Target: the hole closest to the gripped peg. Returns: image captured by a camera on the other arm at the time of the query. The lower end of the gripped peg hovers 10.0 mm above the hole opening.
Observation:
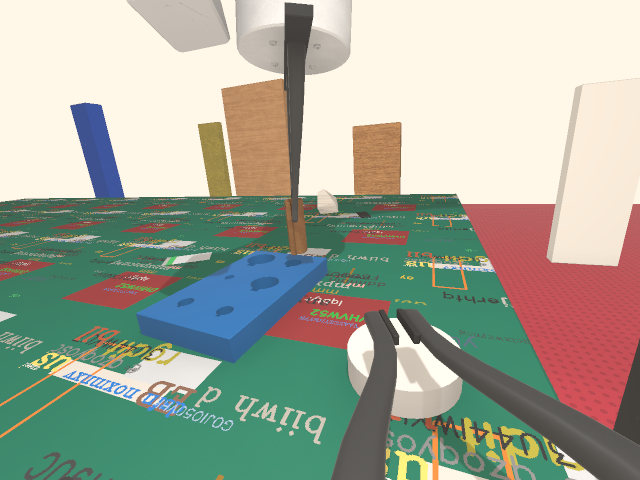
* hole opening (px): [293, 262]
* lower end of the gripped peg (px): [298, 251]
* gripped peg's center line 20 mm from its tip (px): [296, 227]
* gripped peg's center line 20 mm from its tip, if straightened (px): [296, 227]
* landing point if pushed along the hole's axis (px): [299, 262]

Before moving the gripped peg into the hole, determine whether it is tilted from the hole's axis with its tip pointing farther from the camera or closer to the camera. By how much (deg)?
farther, 2 deg

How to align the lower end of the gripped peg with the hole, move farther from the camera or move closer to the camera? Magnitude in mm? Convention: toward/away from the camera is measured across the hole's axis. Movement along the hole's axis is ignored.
Hard to tell from this view: probably between 3 mm closer and 7 mm farther. I'd look again from closer, or from another side.
